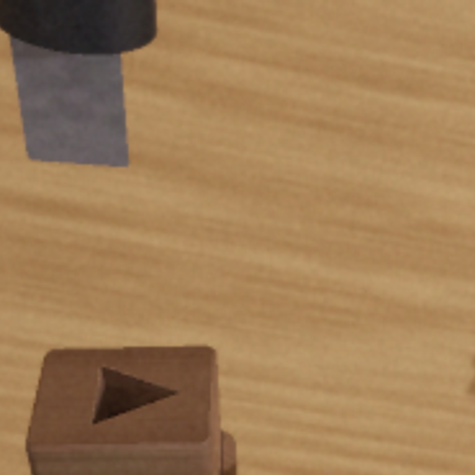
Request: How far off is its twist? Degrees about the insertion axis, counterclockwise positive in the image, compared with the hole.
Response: -38
